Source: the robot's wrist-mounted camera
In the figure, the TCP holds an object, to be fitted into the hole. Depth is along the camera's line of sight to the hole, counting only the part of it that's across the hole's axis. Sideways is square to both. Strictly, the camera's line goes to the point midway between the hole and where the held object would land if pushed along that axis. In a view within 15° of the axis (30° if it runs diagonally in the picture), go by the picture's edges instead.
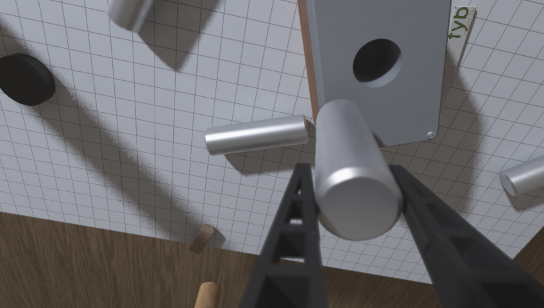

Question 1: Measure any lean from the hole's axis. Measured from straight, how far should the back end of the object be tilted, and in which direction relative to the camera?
10°, away from the camera
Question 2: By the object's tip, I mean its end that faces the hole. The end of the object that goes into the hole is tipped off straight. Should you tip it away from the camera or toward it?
toward
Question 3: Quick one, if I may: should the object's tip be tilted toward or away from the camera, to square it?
Toward
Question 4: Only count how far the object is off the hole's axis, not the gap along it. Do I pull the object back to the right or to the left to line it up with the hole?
right
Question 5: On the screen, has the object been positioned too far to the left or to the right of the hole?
It has been positioned too far to the left.
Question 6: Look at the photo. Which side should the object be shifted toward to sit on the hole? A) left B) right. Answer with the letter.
B
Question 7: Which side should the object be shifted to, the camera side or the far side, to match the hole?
The camera side, 11.8 mm.
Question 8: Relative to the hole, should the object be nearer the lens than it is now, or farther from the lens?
Nearer
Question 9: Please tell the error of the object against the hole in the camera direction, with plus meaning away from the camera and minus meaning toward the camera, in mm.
+11.8 mm
